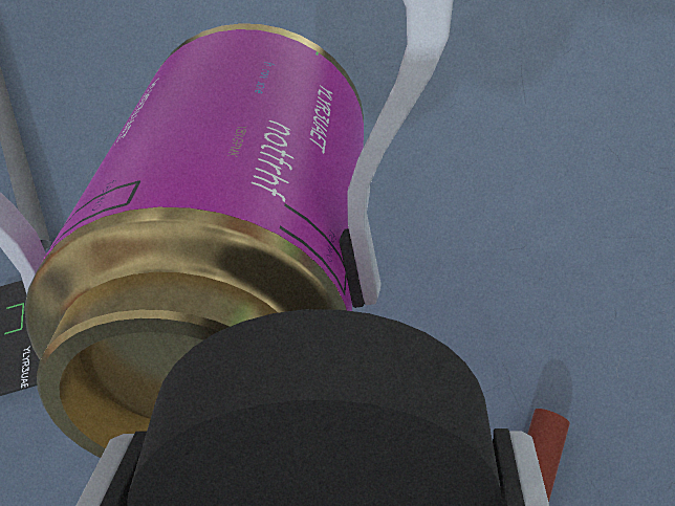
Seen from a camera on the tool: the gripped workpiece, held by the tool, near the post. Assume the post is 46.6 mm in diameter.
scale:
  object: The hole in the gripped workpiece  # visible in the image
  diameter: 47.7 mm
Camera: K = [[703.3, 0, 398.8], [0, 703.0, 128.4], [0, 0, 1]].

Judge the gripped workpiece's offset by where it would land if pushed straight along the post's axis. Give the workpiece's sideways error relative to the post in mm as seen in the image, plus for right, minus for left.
+25.7 mm

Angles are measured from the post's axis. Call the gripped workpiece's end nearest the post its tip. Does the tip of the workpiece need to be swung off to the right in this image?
Yes.

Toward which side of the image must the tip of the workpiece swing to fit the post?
Right

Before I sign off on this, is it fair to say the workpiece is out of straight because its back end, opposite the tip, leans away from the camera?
No

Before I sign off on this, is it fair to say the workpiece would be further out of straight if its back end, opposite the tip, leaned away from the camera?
No

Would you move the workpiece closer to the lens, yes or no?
No
